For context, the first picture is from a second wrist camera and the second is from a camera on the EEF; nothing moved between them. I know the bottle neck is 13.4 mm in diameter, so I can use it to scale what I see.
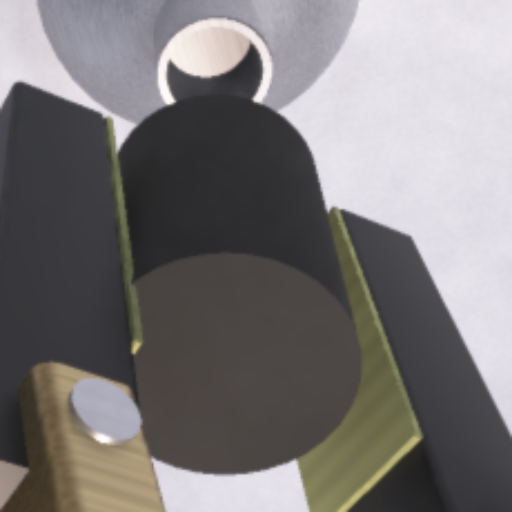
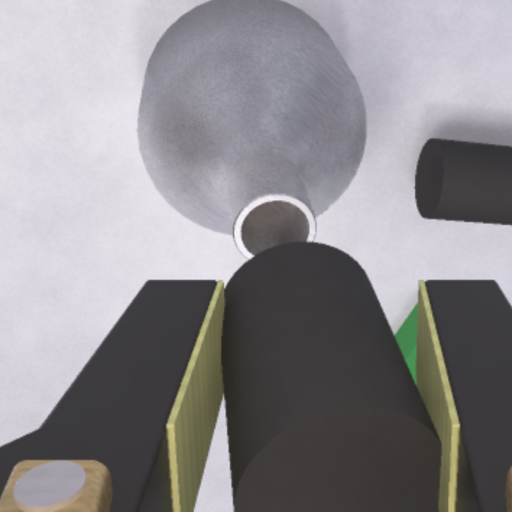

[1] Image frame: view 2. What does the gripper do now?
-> Move the held cap 0.7 mm left and 3.1 mm away from the camera. Then slide it straight on.
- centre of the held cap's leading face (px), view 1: [211, 189]
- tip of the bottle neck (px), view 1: [214, 73]
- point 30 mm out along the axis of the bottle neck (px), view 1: [234, 180]
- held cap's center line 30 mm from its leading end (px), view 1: [222, 367]
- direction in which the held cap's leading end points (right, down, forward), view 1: [0.13, -0.49, 0.86]
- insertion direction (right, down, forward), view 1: [0.10, -0.47, 0.88]
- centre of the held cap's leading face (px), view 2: [297, 309]
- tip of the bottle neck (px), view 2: [275, 231]
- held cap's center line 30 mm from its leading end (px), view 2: [343, 492]
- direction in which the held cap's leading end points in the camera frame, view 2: [-0.19, -0.37, 0.91]
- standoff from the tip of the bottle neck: 26.0 mm
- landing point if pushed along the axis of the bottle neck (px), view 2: [276, 213]
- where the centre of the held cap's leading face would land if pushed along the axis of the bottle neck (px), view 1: [198, 96]
